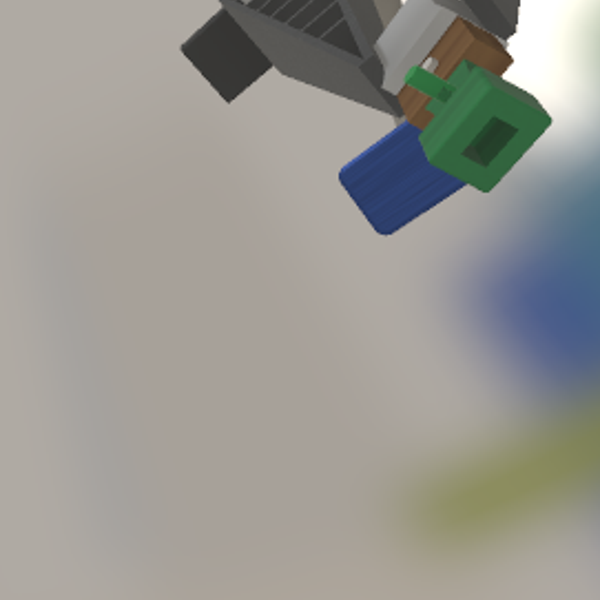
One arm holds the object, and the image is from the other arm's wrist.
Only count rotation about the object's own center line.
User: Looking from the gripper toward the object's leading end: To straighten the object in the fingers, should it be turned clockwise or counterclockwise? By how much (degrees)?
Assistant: counterclockwise, 19°
